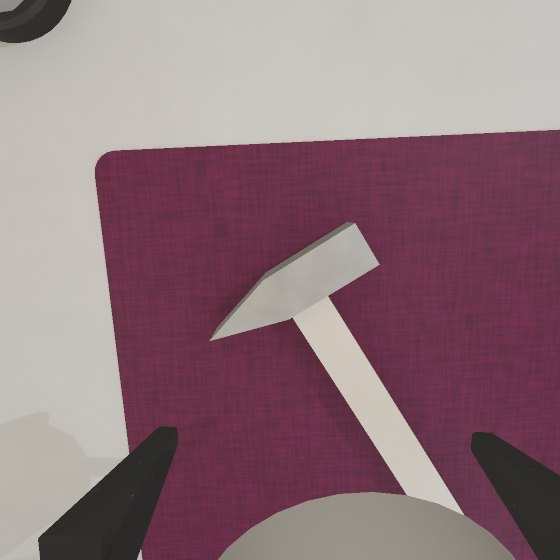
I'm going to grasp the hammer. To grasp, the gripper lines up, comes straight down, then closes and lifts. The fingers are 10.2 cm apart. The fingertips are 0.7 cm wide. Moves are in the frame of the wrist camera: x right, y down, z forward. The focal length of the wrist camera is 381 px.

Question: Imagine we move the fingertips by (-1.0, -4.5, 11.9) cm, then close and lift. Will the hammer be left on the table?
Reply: Yes

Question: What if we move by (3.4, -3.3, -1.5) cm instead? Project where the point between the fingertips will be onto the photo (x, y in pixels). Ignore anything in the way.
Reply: (441, 351)

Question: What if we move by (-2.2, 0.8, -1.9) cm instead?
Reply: (258, 490)

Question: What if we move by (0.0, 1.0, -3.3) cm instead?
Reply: (339, 528)

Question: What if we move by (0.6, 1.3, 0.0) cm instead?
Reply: (340, 476)
